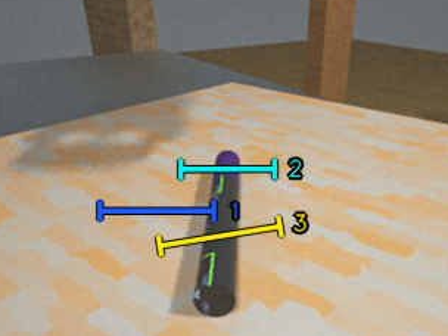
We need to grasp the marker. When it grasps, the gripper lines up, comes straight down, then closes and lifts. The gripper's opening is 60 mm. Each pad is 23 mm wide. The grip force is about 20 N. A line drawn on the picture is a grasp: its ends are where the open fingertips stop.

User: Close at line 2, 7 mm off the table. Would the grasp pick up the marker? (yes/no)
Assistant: yes
